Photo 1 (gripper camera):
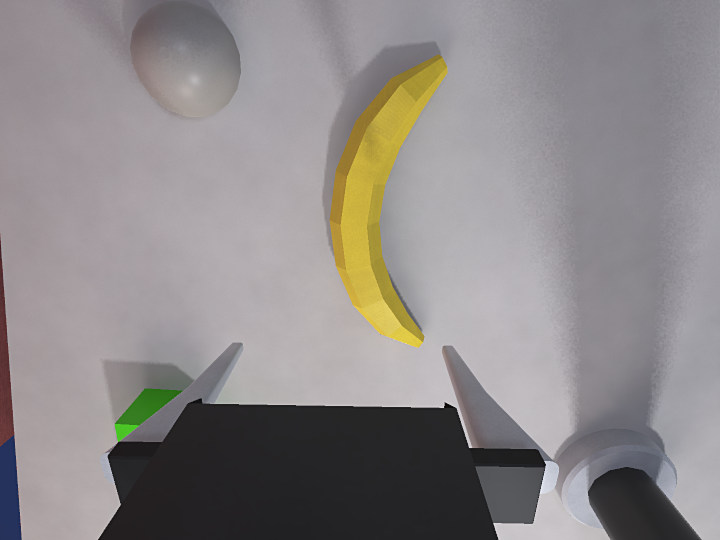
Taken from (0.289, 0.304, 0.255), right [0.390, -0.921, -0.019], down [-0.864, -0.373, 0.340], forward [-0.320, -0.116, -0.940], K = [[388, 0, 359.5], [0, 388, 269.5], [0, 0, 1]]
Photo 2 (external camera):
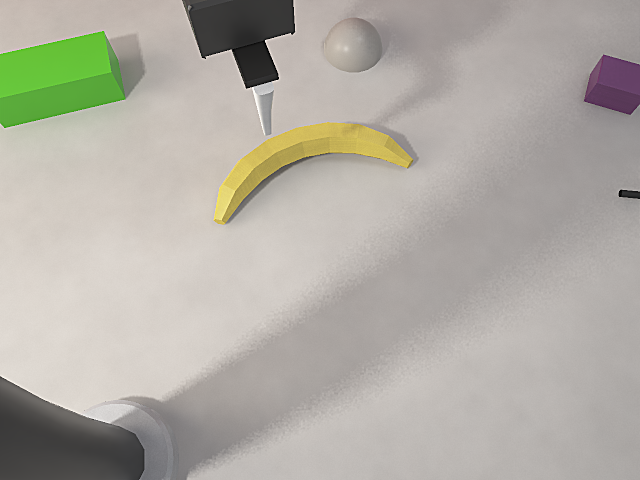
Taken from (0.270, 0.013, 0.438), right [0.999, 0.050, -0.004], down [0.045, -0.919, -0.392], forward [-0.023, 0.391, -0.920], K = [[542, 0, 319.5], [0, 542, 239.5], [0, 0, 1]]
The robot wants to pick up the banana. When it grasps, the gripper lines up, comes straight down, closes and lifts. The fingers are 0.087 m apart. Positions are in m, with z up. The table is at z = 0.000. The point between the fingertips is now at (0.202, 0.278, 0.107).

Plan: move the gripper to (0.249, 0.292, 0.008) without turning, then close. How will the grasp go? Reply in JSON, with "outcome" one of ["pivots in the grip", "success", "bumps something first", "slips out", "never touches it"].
{"outcome": "success"}
